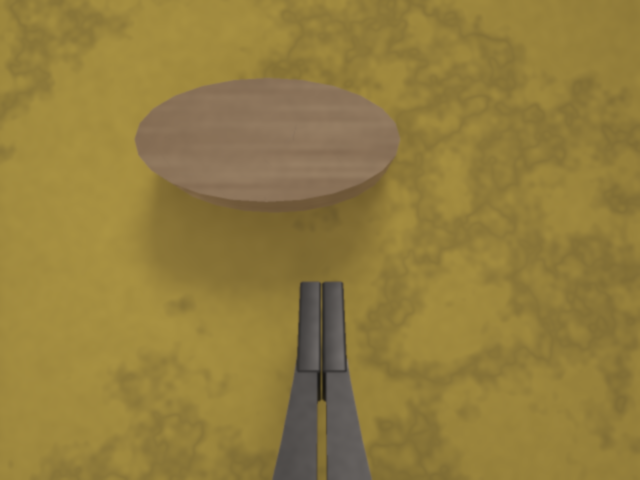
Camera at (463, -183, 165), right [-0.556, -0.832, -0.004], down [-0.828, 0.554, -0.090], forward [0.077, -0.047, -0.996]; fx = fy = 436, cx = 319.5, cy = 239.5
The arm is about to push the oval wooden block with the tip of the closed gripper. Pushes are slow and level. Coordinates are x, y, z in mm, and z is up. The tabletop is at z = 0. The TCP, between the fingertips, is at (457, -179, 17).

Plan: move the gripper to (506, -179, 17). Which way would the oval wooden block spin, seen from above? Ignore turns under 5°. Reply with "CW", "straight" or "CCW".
CW

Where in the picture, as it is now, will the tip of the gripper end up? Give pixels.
(243, 180)

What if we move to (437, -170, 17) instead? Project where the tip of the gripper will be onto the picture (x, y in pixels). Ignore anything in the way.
(332, 363)

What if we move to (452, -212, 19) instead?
(412, 255)
